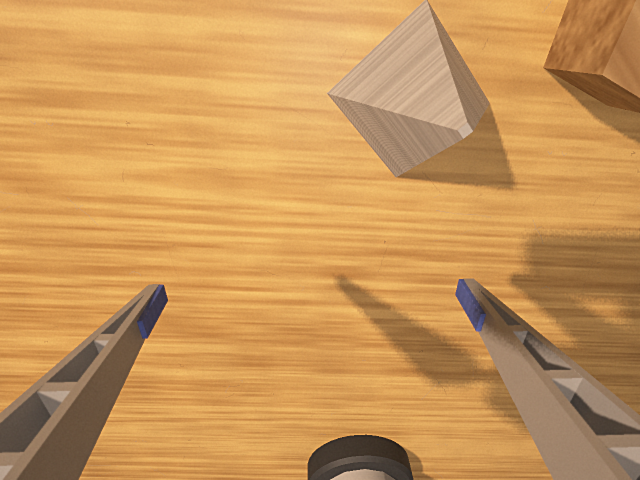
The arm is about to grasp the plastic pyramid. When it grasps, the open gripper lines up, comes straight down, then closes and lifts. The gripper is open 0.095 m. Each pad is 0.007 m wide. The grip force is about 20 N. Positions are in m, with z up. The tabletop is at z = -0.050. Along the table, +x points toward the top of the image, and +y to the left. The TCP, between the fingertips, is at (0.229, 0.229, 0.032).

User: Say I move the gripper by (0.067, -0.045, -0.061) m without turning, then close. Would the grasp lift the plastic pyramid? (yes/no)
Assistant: no

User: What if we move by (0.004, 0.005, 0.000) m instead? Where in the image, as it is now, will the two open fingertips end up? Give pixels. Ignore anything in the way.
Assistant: (148, 282) and (444, 277)

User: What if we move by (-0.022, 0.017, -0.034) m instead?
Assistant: (163, 285) and (380, 281)

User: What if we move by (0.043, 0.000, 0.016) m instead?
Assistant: (101, 183) and (516, 178)
